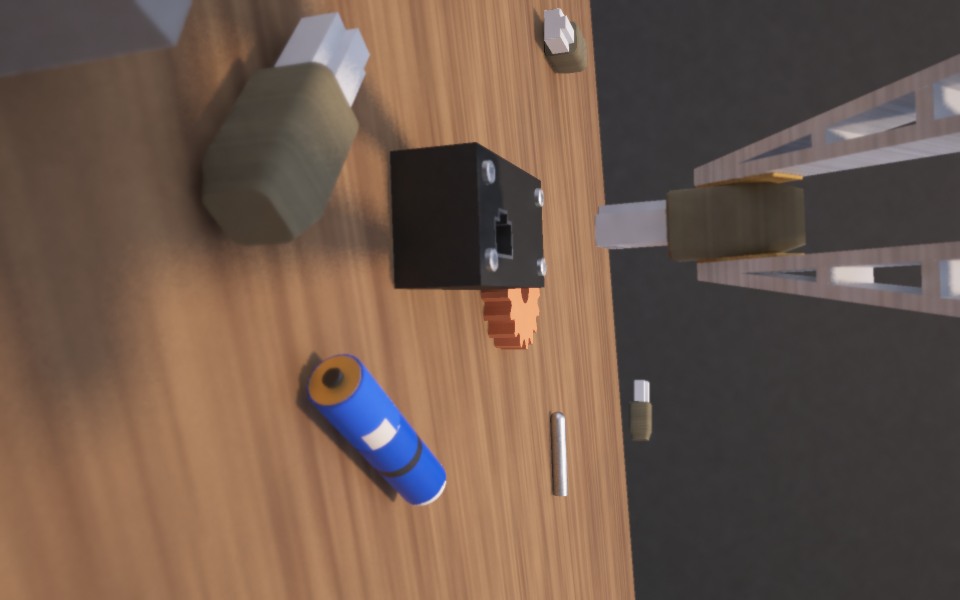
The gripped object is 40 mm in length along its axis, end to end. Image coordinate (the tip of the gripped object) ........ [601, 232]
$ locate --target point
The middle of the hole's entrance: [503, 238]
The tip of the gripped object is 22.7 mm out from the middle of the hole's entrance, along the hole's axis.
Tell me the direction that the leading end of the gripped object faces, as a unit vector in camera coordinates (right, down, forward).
[-0.92, 0.04, 0.40]
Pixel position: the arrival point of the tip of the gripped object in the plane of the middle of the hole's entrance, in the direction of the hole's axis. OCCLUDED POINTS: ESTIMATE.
[501, 238]
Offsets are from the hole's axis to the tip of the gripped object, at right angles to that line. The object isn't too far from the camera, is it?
No, it isn't.
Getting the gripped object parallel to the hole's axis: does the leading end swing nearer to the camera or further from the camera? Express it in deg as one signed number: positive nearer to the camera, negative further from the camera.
+5
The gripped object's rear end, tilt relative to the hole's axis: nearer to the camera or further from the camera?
Nearer
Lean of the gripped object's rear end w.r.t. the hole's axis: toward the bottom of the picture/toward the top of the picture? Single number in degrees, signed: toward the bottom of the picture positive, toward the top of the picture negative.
-1
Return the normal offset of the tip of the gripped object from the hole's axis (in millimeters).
2.1 mm
